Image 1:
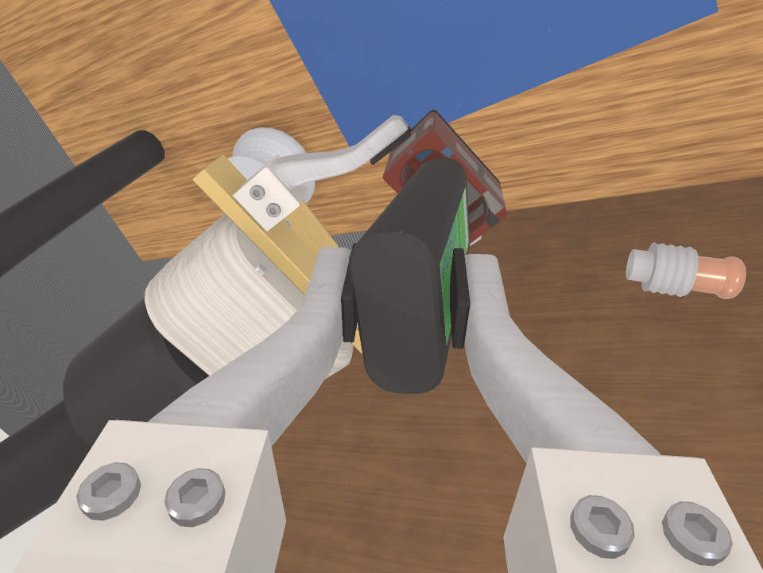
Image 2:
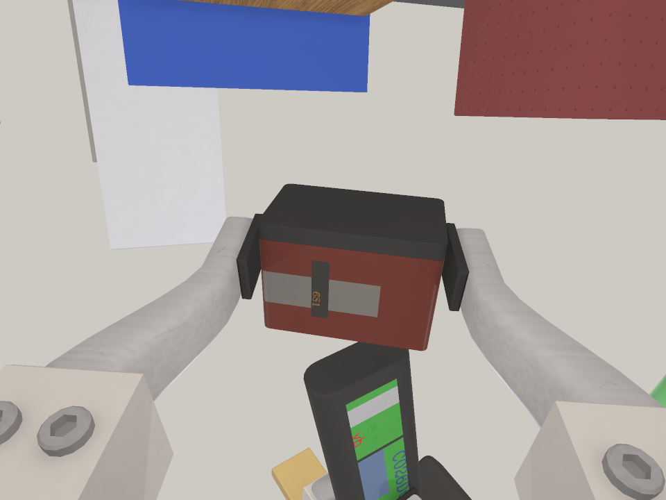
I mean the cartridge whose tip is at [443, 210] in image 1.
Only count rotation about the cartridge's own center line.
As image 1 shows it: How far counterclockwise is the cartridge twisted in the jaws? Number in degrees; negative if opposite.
9
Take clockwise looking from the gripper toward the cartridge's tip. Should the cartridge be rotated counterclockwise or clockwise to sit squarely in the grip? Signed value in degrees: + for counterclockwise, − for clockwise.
-9
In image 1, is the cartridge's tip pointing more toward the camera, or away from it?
away
